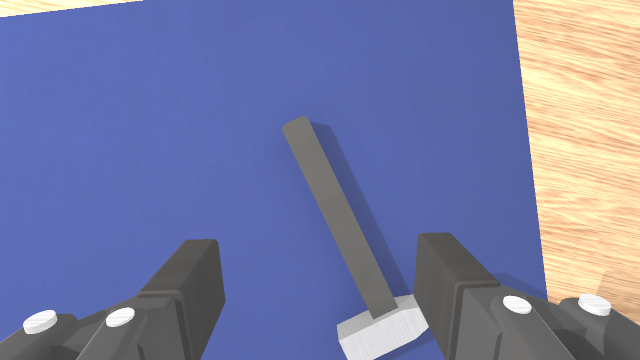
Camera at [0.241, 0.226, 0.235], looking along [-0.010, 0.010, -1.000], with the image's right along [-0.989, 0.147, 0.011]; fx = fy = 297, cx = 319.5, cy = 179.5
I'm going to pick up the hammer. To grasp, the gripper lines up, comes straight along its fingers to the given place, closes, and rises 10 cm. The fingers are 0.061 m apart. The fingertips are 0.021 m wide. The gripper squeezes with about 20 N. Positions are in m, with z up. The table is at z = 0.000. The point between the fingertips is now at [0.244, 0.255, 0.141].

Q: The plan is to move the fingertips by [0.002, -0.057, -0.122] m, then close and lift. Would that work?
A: No

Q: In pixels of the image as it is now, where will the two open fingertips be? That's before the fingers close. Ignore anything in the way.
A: [260, 140] and [344, 138]

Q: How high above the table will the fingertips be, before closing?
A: 0.019 m

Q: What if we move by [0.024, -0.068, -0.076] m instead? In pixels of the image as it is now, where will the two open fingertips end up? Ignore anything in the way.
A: [204, 117] and [311, 114]

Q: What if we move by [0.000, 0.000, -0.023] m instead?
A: [241, 253] and [395, 248]

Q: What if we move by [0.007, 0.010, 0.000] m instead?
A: [204, 306] and [396, 300]

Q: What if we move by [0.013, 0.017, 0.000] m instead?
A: [190, 331] and [382, 325]

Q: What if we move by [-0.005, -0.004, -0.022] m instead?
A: [252, 242] and [407, 237]

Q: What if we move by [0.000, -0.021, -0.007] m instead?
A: [219, 204] and [399, 199]

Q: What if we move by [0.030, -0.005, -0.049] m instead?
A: [190, 238] and [317, 235]

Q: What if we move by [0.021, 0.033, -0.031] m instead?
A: [208, 332] and [352, 327]
